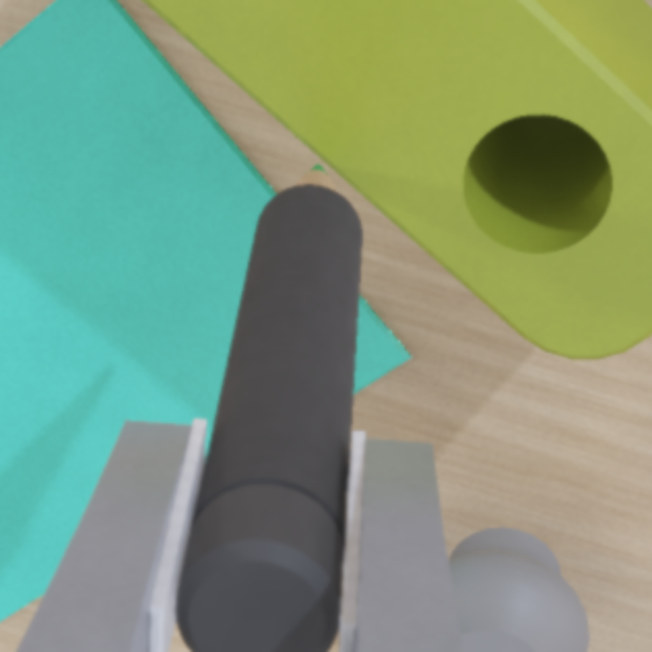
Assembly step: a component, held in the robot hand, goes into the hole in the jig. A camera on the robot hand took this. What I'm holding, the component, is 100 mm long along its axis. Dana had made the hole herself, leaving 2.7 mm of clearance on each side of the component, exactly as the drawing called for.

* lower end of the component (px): [318, 168]
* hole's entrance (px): [537, 185]
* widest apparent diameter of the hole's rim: 150 px
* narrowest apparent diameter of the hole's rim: 139 px
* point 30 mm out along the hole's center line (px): [520, 301]
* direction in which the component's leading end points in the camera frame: [0.08, -0.45, 0.89]
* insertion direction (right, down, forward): [0.19, -0.51, 0.84]
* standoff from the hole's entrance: 1 mm
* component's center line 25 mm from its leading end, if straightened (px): [280, 260]
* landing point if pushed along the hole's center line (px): [319, 165]
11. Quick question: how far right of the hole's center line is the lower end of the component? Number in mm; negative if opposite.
-24
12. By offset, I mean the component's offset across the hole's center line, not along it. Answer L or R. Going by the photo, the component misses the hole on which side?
L
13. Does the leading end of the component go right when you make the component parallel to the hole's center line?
yes
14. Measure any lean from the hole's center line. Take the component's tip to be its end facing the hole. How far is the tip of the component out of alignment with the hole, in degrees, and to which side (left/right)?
5.1 degrees, left
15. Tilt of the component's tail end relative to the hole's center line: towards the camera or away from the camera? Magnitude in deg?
6.1° towards
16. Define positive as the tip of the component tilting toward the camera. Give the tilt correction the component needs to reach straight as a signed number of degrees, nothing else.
6.1
